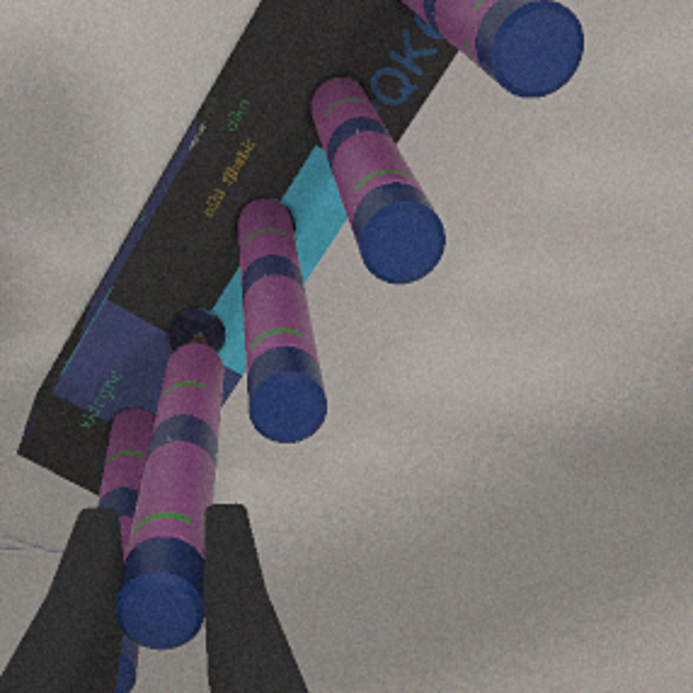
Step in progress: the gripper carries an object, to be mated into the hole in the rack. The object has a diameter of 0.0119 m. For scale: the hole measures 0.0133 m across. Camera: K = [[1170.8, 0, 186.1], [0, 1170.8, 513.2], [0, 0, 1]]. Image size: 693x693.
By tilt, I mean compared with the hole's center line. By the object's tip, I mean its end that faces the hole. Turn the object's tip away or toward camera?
toward

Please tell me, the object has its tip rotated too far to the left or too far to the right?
Too far to the right.

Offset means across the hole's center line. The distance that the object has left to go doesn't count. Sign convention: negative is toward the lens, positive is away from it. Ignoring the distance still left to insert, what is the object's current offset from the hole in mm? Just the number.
-2.8

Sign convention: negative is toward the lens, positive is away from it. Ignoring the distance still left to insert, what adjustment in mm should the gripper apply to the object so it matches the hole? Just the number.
2.8

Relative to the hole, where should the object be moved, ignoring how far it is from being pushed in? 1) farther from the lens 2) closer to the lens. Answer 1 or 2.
1
